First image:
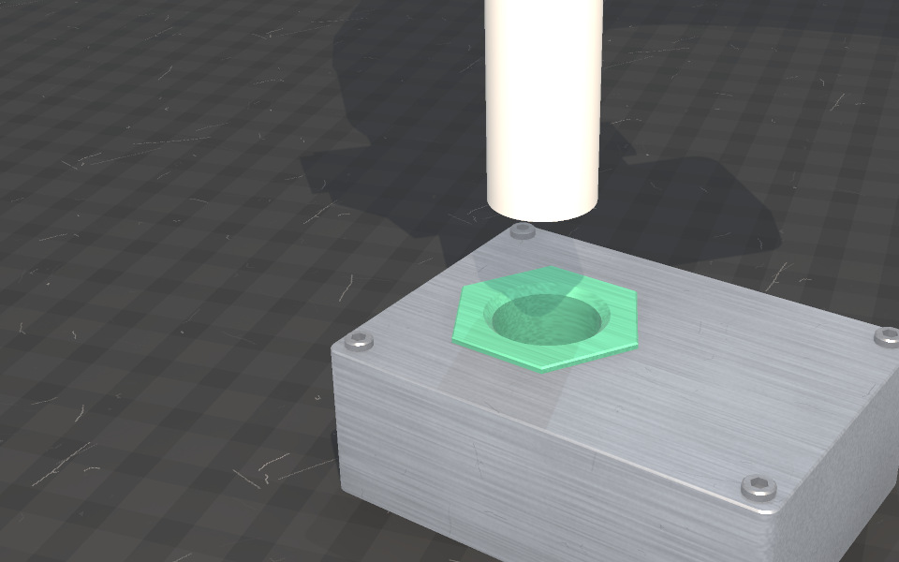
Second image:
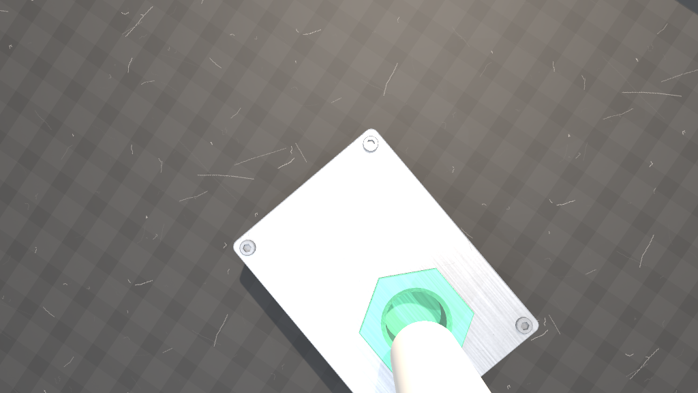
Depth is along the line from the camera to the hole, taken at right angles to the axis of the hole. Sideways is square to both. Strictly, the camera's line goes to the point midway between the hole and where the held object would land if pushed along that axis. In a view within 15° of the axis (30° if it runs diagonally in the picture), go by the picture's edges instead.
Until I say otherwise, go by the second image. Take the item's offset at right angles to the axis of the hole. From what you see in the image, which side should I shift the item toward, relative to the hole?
The right
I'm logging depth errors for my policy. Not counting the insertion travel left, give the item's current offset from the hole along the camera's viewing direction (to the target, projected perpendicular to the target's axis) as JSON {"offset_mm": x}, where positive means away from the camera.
{"offset_mm": 4.1}
